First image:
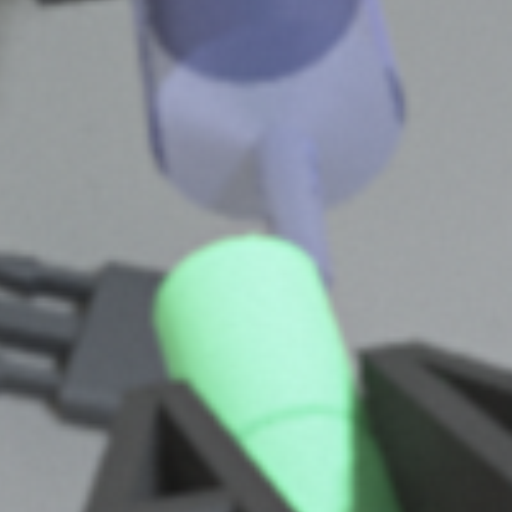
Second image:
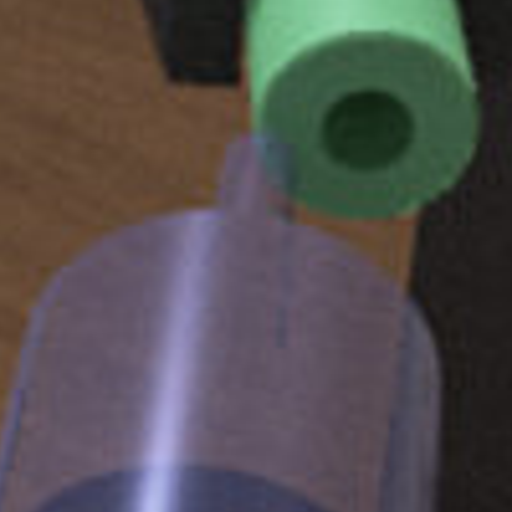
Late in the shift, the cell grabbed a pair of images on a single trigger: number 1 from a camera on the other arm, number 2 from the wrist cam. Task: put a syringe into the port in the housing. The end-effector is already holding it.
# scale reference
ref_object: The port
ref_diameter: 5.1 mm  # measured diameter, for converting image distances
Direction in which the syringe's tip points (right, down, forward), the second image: [0.13, -0.55, 0.82]
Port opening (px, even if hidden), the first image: [235, 296]
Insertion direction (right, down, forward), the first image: [0.13, 0.68, -0.72]
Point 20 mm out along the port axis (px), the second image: [400, 350]
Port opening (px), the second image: [367, 130]
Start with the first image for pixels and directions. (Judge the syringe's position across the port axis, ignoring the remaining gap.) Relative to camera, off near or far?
Far
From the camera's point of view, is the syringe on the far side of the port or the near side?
The far side
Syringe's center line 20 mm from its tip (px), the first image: [275, 113]
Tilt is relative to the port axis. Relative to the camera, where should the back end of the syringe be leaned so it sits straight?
Toward the camera
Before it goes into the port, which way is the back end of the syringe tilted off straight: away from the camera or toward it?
The back end is tilted 5° away from the camera.
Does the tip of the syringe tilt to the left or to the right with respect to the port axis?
Left
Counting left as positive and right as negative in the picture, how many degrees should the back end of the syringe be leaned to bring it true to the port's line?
6°
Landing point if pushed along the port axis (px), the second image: [261, 149]
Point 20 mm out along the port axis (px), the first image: [175, 116]
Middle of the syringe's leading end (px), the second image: [262, 160]
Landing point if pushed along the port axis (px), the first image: [310, 295]
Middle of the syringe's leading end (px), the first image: [306, 284]
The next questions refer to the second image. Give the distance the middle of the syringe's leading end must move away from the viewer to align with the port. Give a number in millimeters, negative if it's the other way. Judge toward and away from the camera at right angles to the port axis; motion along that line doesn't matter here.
-0.4
